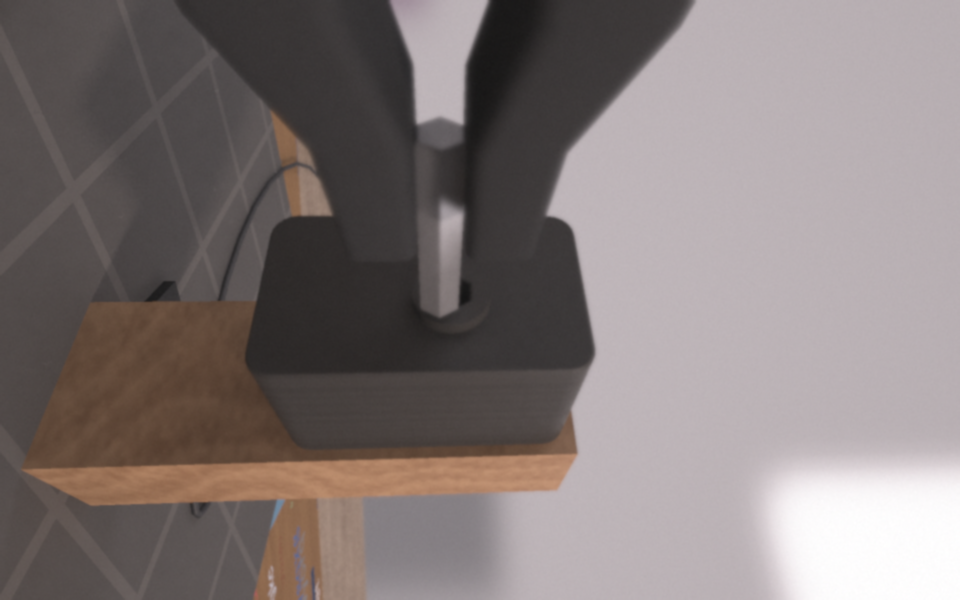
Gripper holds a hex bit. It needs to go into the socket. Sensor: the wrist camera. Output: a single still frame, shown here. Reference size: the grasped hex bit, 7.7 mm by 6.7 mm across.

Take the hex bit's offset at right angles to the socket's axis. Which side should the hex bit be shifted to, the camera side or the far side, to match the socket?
The far side, 3 mm.

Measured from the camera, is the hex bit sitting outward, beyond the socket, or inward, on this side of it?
Inward

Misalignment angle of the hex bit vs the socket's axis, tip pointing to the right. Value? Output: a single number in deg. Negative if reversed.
-0.7

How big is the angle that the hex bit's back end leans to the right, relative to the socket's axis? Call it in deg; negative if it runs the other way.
0.7

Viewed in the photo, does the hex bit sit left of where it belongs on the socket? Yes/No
Yes

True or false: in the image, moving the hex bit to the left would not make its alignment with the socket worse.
False
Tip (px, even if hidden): (439, 301)
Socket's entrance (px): (451, 291)
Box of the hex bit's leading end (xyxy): [423, 287, 455, 315]
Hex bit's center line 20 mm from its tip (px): (439, 226)
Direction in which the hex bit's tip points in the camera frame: [-0.06, 0.58, 0.81]
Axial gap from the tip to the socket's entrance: 1 mm
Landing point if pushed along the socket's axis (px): (439, 305)
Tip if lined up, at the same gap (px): (451, 287)
